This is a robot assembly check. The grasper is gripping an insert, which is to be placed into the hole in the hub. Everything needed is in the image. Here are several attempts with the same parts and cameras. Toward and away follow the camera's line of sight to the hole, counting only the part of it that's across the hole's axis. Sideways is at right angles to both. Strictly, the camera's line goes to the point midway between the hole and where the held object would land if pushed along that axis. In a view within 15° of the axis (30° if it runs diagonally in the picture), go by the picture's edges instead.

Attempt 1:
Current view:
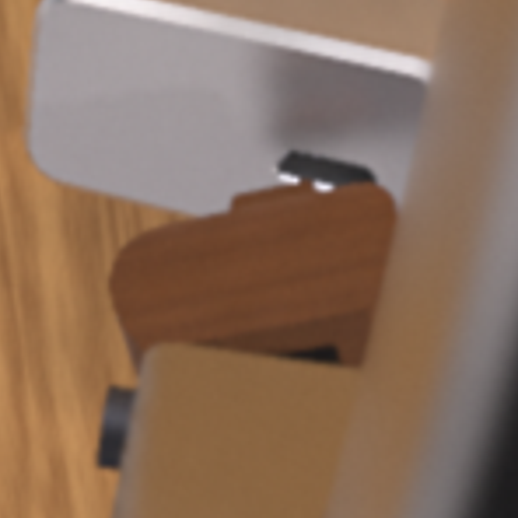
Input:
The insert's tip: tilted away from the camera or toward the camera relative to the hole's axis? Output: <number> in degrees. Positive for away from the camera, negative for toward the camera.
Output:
4
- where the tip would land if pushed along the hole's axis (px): [288, 164]
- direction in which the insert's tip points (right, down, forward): [0.04, -0.33, 0.94]

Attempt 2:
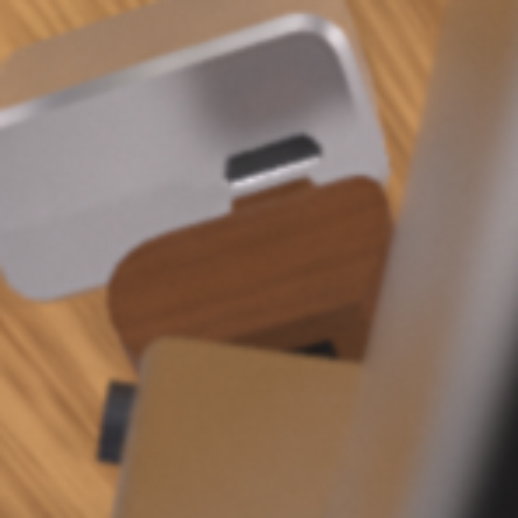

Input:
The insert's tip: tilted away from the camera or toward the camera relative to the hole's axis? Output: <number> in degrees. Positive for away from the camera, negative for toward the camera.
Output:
0
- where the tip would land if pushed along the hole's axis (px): [273, 157]
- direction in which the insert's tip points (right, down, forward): [0.04, -0.34, 0.94]

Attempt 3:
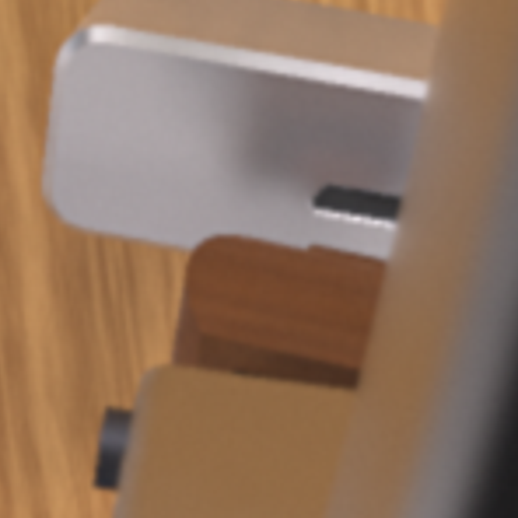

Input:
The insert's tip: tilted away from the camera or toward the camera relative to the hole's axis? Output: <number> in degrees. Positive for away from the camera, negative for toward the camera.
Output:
6
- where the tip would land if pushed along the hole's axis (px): [348, 230]
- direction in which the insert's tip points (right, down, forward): [0.20, -0.21, 0.96]

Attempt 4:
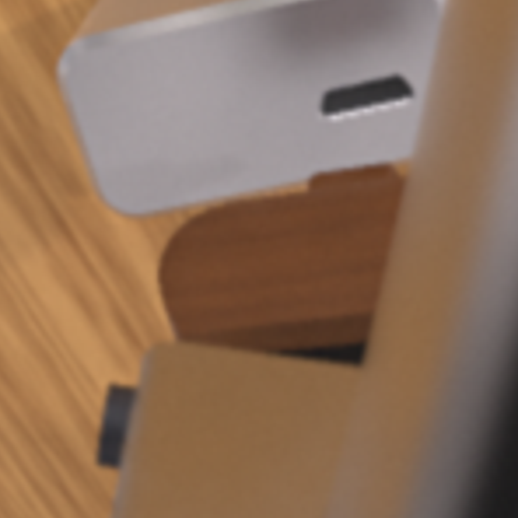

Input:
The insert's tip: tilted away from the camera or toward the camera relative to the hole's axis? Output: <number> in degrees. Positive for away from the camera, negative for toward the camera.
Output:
-1
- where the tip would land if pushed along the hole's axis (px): [352, 100]
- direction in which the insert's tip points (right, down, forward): [0.20, -0.37, 0.91]

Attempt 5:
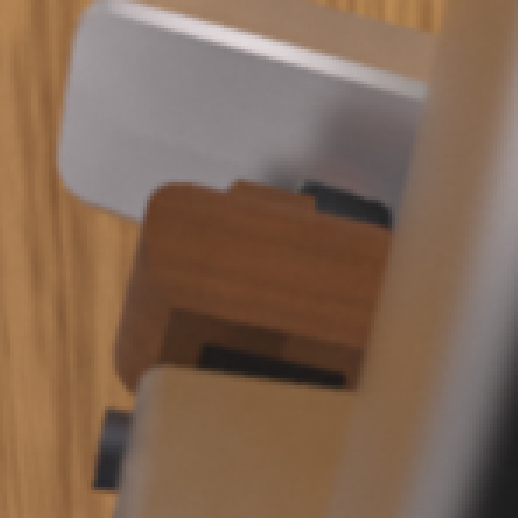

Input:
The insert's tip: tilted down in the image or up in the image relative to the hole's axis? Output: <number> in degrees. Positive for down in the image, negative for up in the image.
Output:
-10
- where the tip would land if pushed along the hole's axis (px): [281, 190]
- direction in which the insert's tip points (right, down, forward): [0.04, -0.33, 0.94]

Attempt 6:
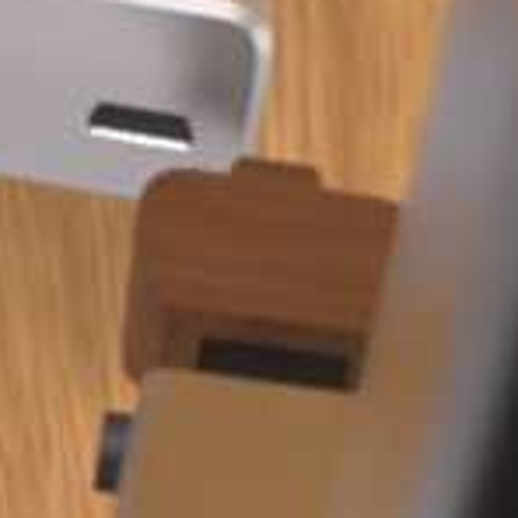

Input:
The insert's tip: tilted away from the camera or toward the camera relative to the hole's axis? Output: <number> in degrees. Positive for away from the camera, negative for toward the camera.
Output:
0
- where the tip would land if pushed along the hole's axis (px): [278, 152]
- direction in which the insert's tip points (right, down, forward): [0.05, -0.38, 0.92]

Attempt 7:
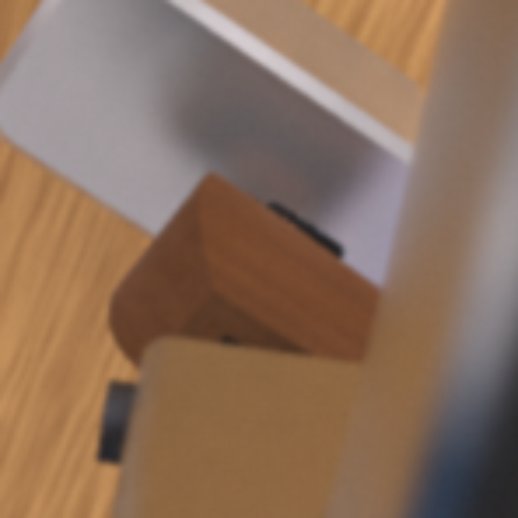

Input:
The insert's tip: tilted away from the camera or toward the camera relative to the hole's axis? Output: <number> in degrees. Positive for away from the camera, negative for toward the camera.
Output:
3
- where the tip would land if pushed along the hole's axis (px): [273, 220]
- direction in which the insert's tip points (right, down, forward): [0.04, -0.28, 0.96]

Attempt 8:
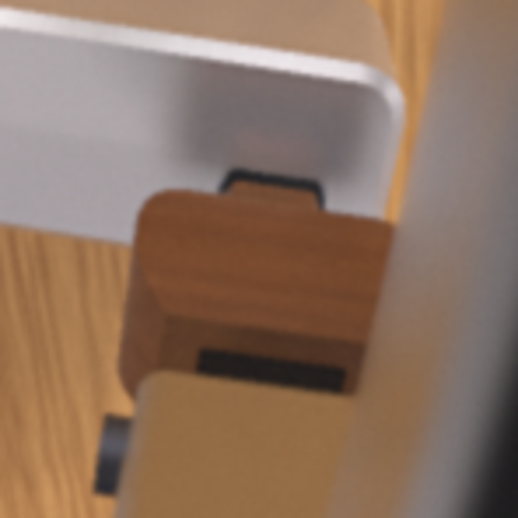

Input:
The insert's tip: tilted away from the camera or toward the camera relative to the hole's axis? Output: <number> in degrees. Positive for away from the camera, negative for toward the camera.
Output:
0
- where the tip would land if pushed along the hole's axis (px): [273, 189]
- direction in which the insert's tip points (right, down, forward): [0.04, -0.33, 0.94]
